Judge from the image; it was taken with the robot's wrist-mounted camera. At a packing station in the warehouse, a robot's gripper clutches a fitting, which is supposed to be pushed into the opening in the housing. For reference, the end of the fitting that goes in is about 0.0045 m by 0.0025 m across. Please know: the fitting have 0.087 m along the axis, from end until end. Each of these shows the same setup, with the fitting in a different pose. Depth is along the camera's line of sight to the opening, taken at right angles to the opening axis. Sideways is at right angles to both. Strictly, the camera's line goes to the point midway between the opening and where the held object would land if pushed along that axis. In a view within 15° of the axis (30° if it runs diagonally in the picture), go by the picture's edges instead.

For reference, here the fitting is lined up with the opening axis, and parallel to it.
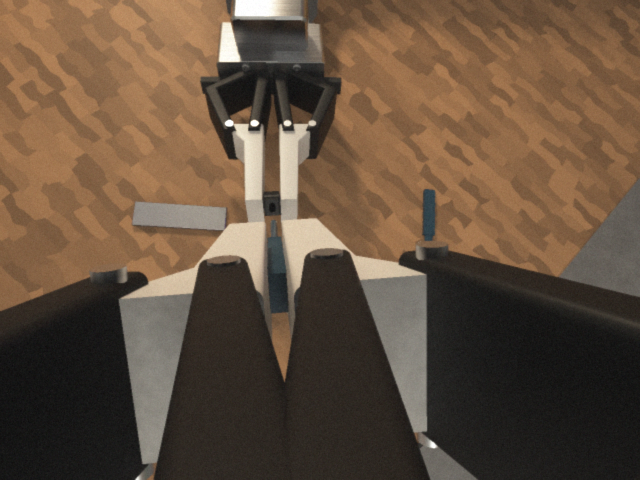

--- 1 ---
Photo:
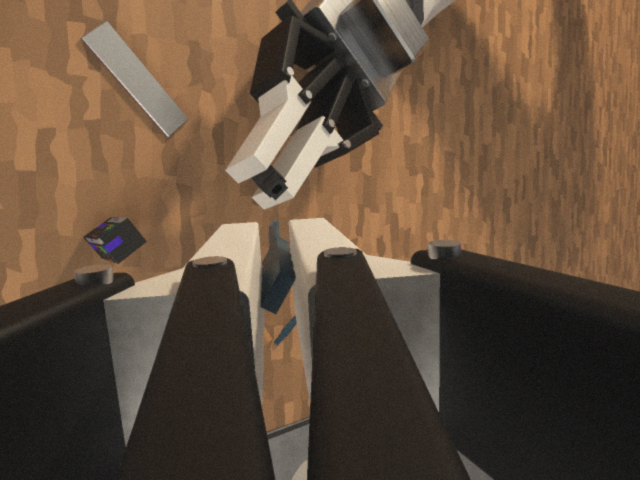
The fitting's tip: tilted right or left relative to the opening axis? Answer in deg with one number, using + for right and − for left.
11

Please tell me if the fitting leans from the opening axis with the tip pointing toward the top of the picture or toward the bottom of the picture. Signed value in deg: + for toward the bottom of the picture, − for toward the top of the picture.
11

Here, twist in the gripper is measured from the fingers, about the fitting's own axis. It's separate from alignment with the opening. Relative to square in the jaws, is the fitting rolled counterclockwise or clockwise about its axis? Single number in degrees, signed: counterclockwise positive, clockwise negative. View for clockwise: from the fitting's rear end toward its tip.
-32

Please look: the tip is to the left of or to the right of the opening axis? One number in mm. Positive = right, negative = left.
-7.5
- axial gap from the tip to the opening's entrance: 25.3 mm

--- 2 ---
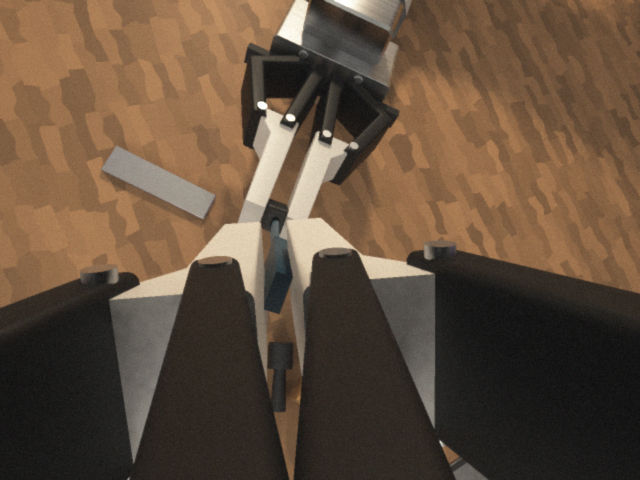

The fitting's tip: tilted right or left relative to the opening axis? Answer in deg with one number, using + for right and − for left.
0

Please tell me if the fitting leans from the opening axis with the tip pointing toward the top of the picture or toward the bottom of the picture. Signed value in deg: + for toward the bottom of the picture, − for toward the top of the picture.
0

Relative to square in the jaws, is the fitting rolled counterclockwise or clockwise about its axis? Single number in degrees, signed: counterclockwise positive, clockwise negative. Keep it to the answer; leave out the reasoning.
-23

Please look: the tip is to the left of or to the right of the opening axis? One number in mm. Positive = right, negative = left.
-0.3

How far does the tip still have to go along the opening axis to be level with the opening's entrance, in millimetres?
Can't tell exactly from nearly end-on: about 0 to 16 mm. A side view would settle it.

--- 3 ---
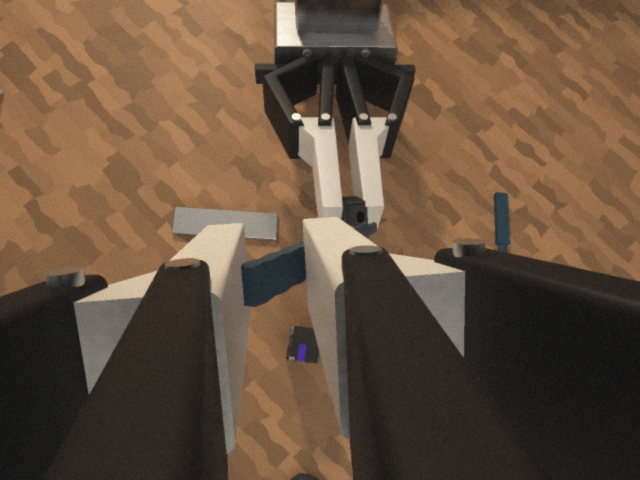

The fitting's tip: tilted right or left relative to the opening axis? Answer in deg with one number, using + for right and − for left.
31

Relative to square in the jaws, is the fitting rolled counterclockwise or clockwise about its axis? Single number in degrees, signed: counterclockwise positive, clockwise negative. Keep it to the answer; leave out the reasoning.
-1

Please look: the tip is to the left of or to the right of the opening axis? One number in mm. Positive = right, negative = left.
1.0

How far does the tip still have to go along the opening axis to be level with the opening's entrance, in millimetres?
Can't tell exactly from nearly end-on: about 10 to 30 mm. A side view would settle it.

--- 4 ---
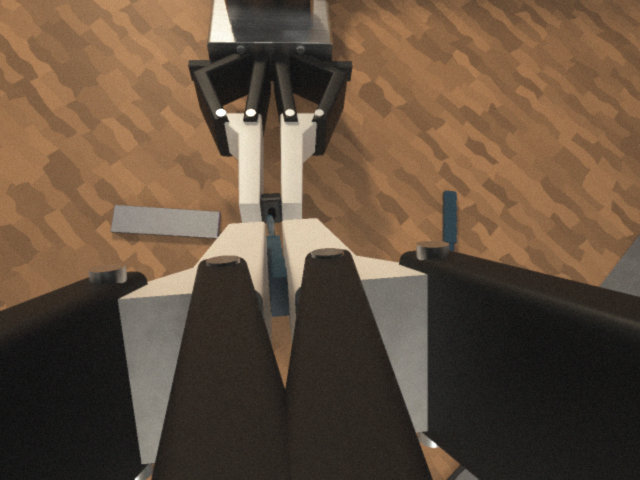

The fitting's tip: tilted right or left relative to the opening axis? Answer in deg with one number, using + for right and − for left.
-1

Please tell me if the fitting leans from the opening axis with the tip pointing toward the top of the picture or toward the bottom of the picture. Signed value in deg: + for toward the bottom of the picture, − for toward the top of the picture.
-2

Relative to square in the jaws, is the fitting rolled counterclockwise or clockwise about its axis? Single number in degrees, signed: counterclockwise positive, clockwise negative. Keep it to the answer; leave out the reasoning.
0

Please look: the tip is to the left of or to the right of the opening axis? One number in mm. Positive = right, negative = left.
-0.9

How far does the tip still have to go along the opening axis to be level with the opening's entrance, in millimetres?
Can't tell exactly from nearly end-on: about 3 to 23 mm. A side view would settle it.

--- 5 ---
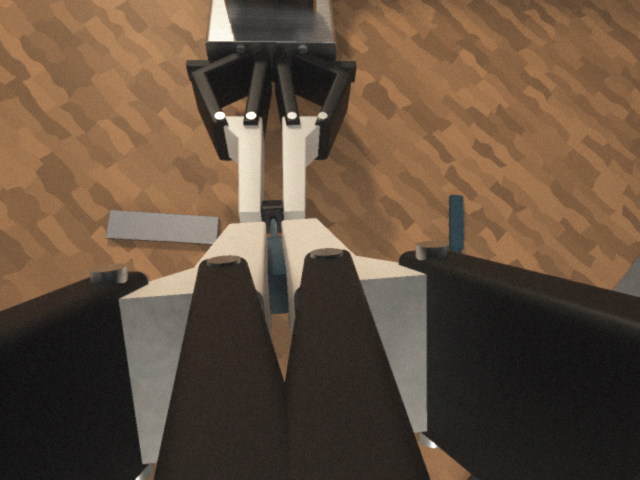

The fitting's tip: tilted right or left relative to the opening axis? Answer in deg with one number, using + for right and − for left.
0

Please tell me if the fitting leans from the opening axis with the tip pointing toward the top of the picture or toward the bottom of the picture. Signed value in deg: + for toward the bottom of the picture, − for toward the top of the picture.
0

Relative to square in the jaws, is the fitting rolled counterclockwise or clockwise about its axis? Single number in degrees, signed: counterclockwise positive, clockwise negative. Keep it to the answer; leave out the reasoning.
0

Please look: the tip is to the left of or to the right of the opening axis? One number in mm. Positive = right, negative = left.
0.0

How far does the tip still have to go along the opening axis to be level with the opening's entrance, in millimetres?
Can't tell exactly from nearly end-on: about 0 to 12 mm. A side view would settle it.

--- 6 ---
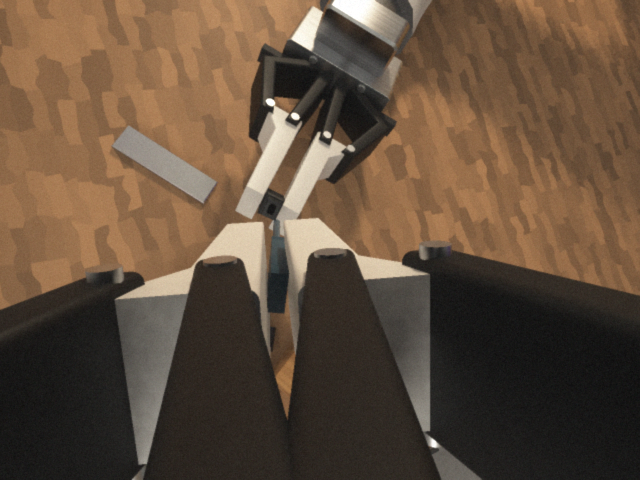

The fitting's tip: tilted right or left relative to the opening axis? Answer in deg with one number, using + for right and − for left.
1

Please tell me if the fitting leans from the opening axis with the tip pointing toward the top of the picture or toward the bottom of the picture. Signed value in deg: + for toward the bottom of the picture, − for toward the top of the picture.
0

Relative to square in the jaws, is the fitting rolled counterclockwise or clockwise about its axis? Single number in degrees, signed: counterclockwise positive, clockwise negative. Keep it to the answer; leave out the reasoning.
-10

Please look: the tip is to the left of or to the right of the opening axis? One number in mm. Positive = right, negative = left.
1.7

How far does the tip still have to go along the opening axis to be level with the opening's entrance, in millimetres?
Can't tell exactly from nearly end-on: about 14 to 35 mm. A side view would settle it.

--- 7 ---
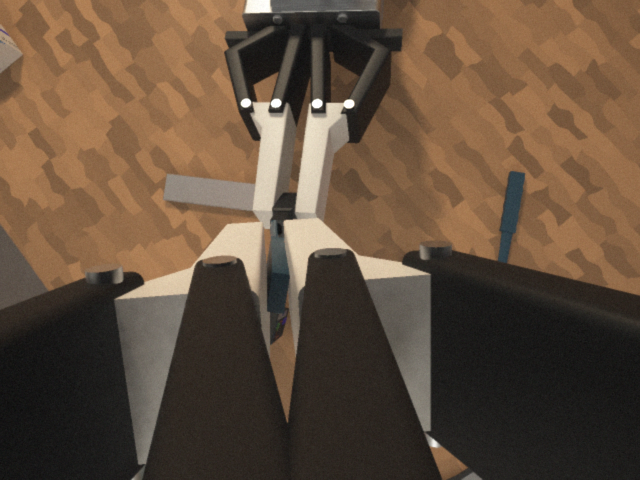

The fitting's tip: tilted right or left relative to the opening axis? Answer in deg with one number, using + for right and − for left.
-6

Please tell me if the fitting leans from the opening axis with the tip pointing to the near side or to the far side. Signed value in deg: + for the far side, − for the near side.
17

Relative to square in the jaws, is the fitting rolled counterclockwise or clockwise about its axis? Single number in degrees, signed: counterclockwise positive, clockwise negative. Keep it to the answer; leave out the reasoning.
-13

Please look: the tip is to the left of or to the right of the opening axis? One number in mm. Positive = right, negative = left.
-2.4
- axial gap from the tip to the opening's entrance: 7.2 mm
